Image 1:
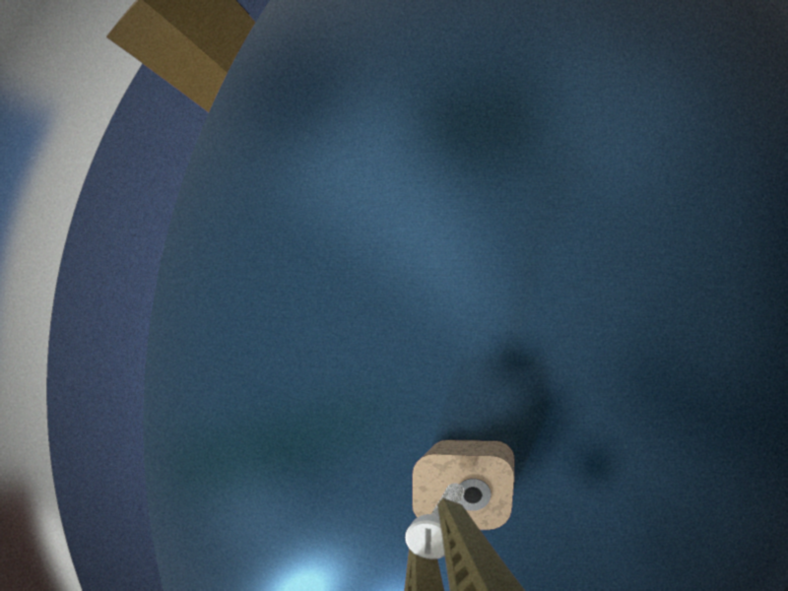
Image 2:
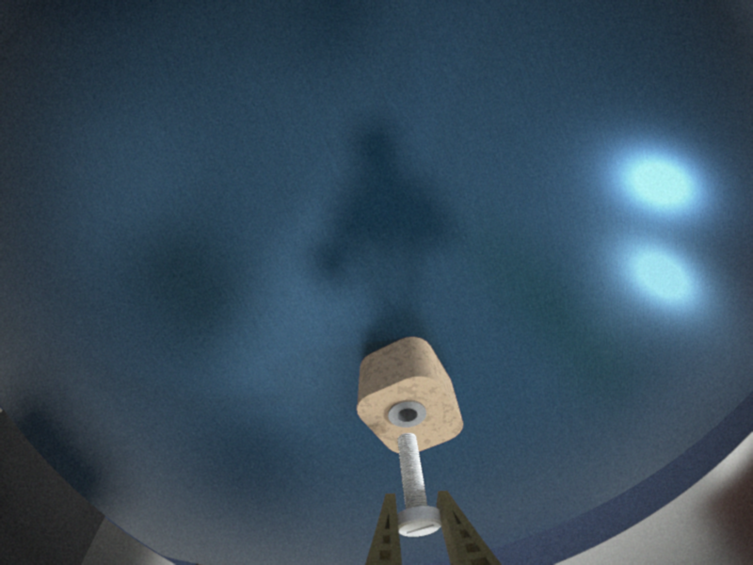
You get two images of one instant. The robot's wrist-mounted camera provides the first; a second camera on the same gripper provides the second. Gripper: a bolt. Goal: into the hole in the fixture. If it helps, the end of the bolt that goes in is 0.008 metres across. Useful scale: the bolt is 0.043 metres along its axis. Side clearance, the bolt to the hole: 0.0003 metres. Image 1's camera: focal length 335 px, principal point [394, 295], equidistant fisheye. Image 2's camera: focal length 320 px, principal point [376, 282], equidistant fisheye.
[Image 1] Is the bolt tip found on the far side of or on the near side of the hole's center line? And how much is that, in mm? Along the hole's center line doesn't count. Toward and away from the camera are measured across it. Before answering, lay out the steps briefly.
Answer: Image 1: leading end at [455, 490], hole at [472, 495]
Image 2: leading end at [406, 438], hole at [407, 415]
Let g be the gap along the axis, d the offset away from image 1's camera, and s the offset to the right in image 1
s ≈ -7.8 mm
In image 1 it looks 0.2 mm out along the axis: 0.4 g + 0.91 d + 0.06 s = 0.2
In image 2 it looks 9.9 mm out along the axis: 0.73 g - 0.06 d - 0.68 s = 9.9
Solving: g = 6.1 mm, d = -2.0 mm
=> 2.0 mm to the near side
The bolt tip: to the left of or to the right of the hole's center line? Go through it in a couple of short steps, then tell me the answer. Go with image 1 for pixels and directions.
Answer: Leading end at [455, 490], hole at [472, 495]
Gap along the axis ≈ 6.2 mm
Pushed straight in, it lands at [457, 485]
Its miss has a component of 17.5 px left
Scale that way ≈ 2.24 px/mm
Offset = 17.5 / 2.24 = 7.8 mm
=> Left
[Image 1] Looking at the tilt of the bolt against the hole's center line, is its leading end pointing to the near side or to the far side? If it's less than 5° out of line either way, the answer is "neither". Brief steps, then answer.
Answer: Leading end at [455, 490]
30 mm back along its center line: [438, 523]
If it were straight, that would be at [439, 521]
The difference has a component of 2.8 px to the far side
At about 2.42 px/mm, that's 2.8 / 2.42 = 1.2 mm
Its back end leans asin(1.2 / 30) = 2° that way, so its leading end points to the near side
=> neither
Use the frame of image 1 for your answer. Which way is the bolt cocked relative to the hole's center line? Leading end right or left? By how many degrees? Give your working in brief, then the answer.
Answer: Leading end at [455, 490]
30 mm back along its center line: [438, 523]
If it were straight, that would be at [439, 521]
The difference has a component of 0.5 px left
At about 2.88 px/mm, that's 0.5 / 2.88 = 0.2 mm
Its back end leans asin(0.2 / 30) = 0° that way
=> 0°
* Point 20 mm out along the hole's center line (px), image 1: [466, 514]
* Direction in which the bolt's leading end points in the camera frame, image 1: [0.36, 0.15, 0.92]
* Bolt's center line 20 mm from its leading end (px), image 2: [412, 477]
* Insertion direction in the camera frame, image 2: [0.00, -0.39, 0.92]
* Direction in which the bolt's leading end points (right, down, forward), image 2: [-0.04, -0.39, 0.92]
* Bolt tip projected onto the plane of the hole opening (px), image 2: [405, 427]
